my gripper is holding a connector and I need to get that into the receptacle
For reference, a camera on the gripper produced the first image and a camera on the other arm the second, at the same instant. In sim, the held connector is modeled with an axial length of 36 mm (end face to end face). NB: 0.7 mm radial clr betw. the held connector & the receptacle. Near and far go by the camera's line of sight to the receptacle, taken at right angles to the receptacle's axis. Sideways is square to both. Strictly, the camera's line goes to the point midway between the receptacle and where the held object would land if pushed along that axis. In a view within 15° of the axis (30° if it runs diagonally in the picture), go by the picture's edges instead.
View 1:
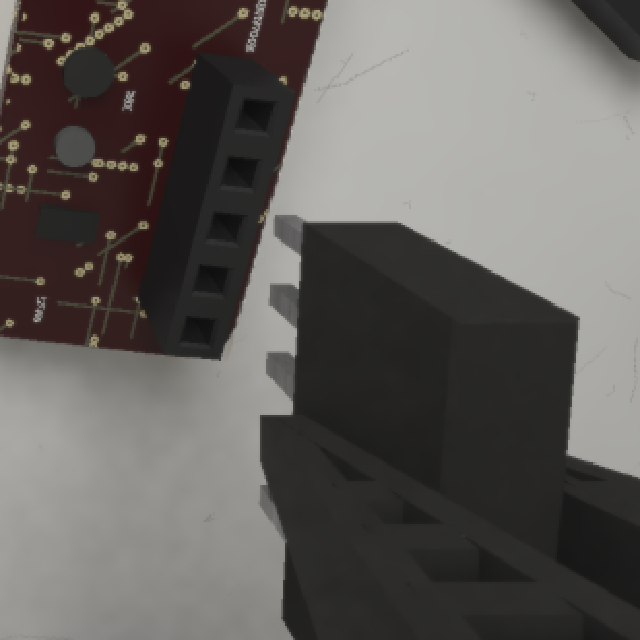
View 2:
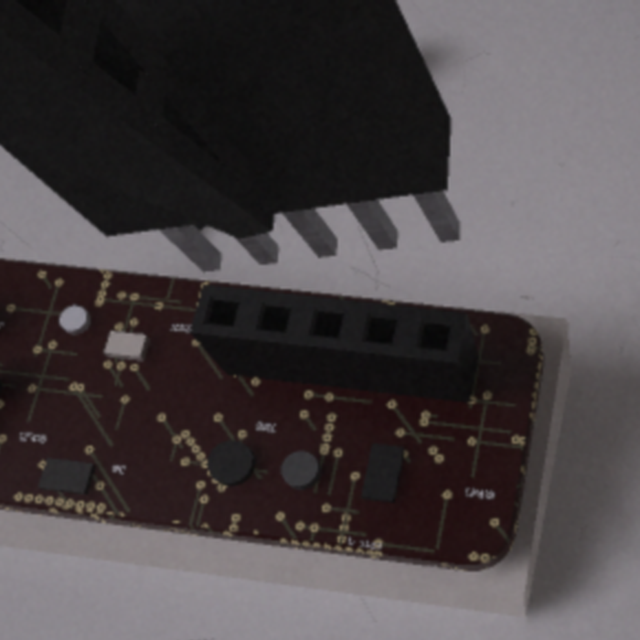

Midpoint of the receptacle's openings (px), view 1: [226, 229]
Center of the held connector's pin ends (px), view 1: [277, 362]
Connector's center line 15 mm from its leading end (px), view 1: [345, 433]
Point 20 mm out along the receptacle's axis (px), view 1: [290, 314]
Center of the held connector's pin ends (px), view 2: [328, 248]
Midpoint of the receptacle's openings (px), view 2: [327, 322]
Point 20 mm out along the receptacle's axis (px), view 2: [283, 245]
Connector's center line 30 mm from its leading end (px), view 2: [186, 69]
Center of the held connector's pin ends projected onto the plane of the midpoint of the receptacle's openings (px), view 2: [367, 327]
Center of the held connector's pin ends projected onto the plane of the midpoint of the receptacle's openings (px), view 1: [215, 268]
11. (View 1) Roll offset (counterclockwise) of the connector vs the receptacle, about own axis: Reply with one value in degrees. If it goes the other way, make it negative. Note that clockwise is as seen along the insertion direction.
+8
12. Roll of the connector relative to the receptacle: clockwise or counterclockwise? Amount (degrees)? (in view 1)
Counterclockwise, 8 degrees
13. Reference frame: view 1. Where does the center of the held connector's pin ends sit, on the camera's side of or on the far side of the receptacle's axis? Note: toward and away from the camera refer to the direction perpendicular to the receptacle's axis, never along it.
Far side
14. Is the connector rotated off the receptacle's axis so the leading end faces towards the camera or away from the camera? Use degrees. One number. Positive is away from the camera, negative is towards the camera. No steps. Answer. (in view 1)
+8
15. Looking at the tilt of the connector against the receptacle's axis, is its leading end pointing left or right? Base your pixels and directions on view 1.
Left
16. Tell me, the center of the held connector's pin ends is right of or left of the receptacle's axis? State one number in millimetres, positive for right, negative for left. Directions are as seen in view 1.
-4.2
